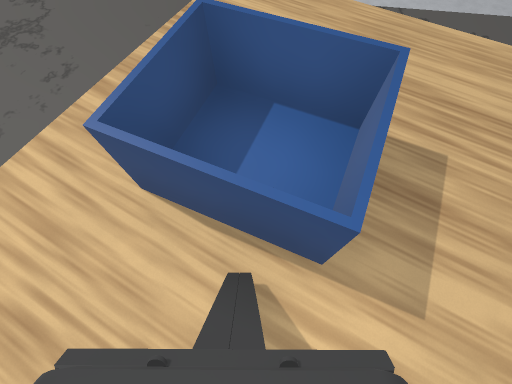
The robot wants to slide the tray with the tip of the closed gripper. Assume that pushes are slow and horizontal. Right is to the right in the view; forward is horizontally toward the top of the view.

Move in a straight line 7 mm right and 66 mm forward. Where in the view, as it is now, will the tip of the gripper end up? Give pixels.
(255, 158)

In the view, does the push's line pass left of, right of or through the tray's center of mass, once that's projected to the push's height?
Through it

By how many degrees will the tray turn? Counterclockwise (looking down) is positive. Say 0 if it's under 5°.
0

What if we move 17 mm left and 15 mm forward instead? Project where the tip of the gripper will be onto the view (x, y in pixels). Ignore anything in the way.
(207, 245)

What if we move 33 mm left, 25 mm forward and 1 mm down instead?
(177, 227)

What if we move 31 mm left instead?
(174, 275)
